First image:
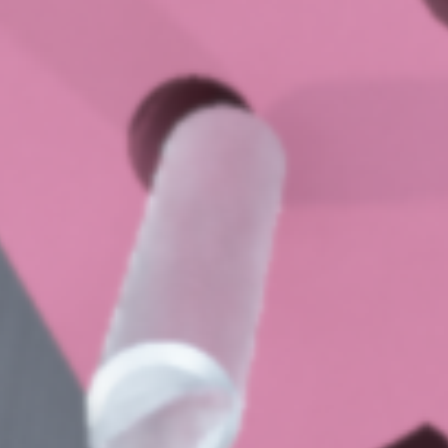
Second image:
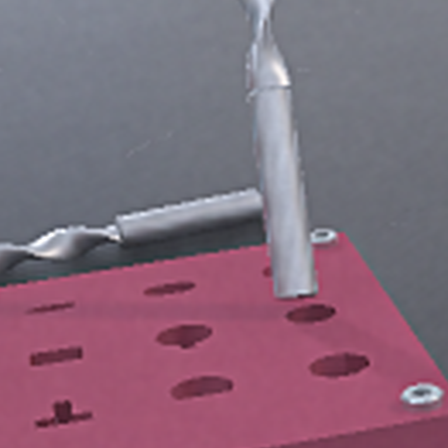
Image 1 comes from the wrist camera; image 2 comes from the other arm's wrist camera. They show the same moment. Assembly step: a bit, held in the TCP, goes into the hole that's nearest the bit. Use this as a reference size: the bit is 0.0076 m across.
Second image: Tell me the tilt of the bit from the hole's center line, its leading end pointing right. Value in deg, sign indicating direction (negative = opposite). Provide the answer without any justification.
1

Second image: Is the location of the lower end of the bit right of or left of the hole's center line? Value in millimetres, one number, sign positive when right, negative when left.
-2

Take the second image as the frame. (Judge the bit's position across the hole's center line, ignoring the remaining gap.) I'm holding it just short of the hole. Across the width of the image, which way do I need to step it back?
To the right.

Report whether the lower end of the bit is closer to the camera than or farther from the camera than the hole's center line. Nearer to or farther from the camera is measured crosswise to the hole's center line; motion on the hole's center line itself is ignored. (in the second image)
farther

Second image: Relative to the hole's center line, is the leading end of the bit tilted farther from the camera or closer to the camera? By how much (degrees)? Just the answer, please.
19 degrees closer
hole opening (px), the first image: (193,143)
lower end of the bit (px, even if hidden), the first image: (225,160)
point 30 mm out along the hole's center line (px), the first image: (48,178)
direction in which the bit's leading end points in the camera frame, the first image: [0.00, -0.26, 0.97]
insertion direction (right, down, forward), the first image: [0.15, 0.02, 0.99]
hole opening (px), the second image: (311,313)
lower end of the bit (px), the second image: (297,299)
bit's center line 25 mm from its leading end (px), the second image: (277,154)
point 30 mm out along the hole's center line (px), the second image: (291,145)
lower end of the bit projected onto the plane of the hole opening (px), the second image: (299,311)
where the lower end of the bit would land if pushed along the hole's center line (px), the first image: (233,157)

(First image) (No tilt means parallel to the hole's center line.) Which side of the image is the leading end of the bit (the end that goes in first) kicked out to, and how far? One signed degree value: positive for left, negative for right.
9°

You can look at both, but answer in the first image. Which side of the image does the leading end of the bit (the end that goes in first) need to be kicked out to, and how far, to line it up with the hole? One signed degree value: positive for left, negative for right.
-9°
